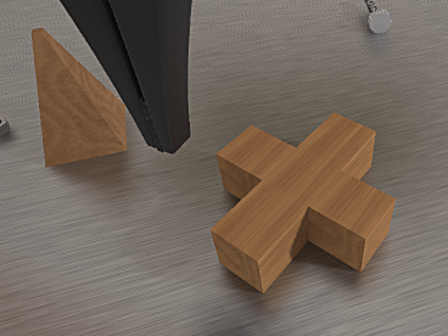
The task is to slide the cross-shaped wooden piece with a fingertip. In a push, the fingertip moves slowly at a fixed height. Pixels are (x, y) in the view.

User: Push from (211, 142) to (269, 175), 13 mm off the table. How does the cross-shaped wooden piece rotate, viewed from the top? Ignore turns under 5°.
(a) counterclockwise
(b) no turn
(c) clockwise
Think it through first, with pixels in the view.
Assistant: In the view, it goes mostly right.
The center of mass is at (302, 193).
The push's line passes through the center of mass.
Pushing right, through the center of mass, slides it with almost no turn.
Answer: b
